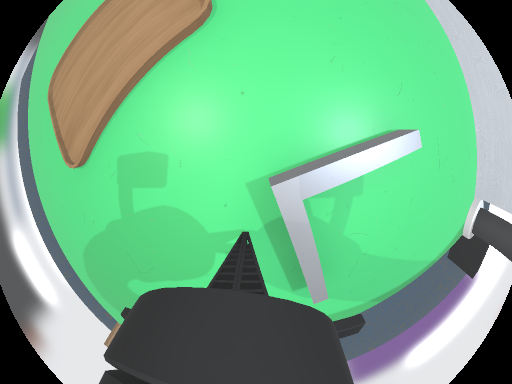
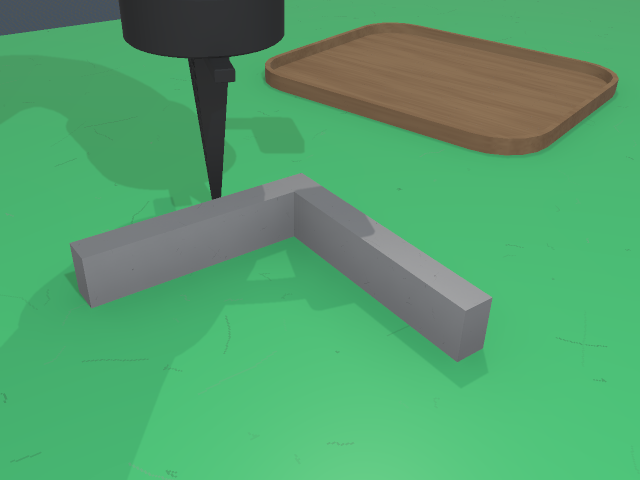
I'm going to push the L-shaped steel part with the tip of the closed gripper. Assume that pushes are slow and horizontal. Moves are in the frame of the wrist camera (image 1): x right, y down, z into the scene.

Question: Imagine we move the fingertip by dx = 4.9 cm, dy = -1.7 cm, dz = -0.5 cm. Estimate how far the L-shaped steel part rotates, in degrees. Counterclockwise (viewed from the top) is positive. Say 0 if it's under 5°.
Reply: 0
